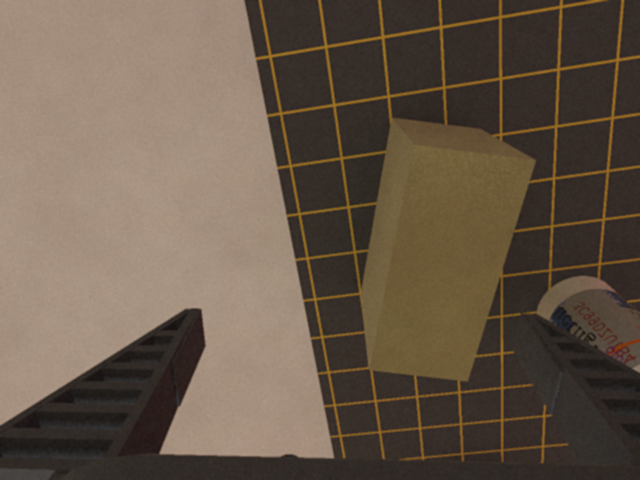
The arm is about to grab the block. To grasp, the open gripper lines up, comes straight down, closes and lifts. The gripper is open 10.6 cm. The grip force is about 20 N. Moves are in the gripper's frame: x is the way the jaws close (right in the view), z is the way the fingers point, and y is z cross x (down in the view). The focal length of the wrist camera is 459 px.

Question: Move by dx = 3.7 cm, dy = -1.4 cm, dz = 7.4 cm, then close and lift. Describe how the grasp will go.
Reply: It's held firmly, and lifts cleanly.
